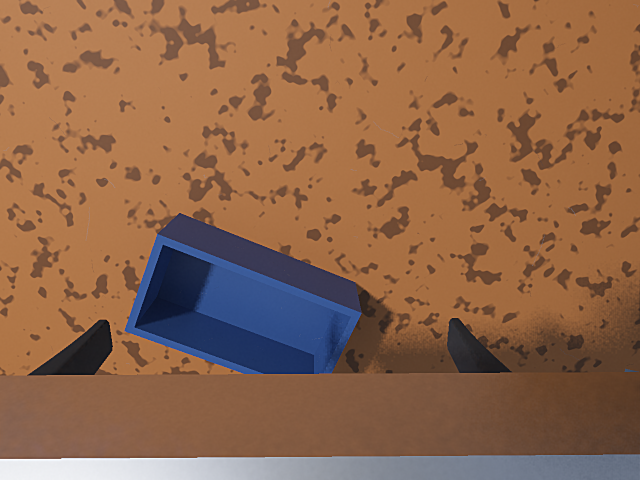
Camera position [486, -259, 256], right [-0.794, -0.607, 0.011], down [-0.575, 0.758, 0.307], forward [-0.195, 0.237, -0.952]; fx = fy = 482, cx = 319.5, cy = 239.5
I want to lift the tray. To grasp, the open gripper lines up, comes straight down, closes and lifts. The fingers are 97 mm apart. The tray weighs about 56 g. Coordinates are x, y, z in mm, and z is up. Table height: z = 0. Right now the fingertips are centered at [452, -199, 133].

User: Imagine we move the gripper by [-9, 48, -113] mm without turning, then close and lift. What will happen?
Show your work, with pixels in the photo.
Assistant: Open fingertips: [164, 302] and [344, 302]
Their height above the table: 19 mm
Way in: a finger hits the tray at [347, 326].
Answer: A finger hits the tray on the way in.
